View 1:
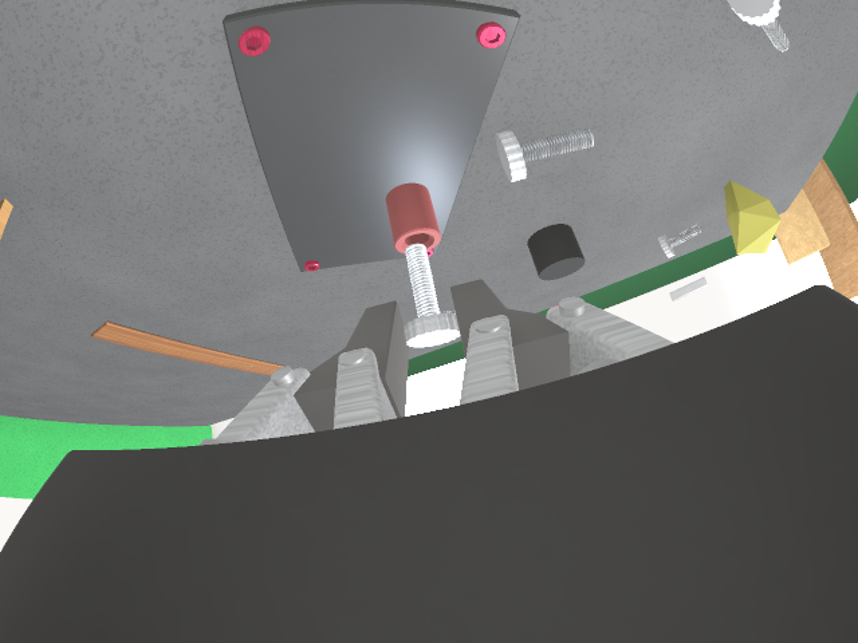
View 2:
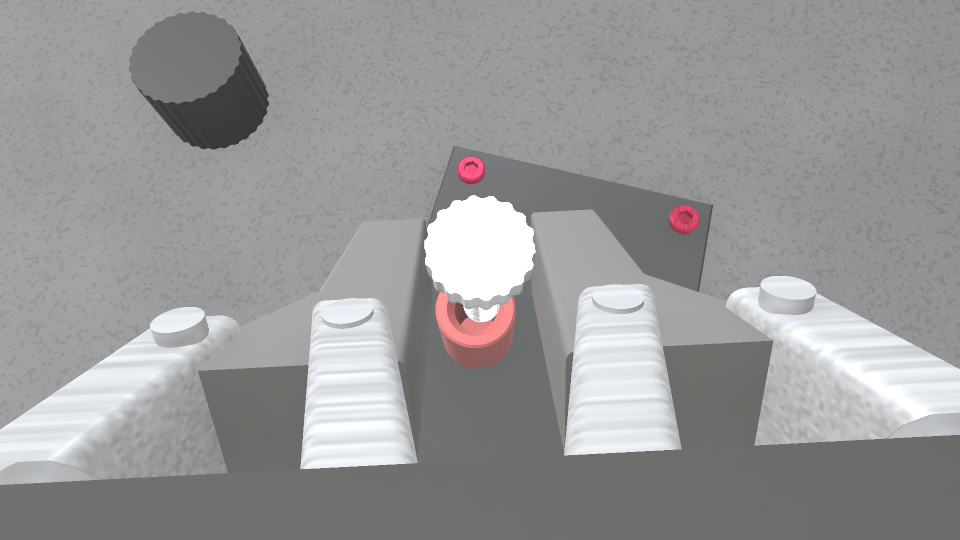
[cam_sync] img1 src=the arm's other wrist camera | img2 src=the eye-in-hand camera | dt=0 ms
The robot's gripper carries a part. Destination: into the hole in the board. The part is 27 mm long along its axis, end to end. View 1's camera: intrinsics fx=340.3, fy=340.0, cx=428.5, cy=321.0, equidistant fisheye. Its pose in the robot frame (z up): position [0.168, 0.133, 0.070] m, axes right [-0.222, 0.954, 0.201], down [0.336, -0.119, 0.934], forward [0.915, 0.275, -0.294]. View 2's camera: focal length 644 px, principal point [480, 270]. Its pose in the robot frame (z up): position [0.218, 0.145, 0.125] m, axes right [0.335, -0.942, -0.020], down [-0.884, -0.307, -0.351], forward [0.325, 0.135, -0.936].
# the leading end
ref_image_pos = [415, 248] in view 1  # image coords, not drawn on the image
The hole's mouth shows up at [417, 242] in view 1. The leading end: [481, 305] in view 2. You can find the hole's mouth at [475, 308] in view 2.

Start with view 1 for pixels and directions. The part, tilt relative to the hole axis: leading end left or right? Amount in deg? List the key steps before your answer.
Leading end at [415, 248]
20 mm back along its center line: [428, 314]
If it were straight, that would be at [429, 315]
The difference has a component of 0.7 px left
At about 3.9 px/mm, that's 0.7 / 3.9 = 0.2 mm
Its rear end leans asin(0.2 / 20) = 1° that way, so its leading end points right
Final answer: 1° right
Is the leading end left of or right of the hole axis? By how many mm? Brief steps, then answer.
Leading end at [415, 248], hole at [417, 242]
Gap along the axis ≈ 1.7 mm
Pushed straight in, it lands at [414, 243]
Its miss has a component of 3.7 px left
Scale that way ≈ 3.56 px/mm
Offset = 3.7 / 3.56 = 1.0 mm
Final answer: 1.0 mm left
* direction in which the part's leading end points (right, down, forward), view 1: [-0.19, -0.93, 0.31]
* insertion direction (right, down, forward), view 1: [-0.20, -0.93, 0.29]
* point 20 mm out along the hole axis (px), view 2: [471, 265]
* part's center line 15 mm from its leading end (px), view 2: [480, 276]
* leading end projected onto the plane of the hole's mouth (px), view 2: [481, 308]
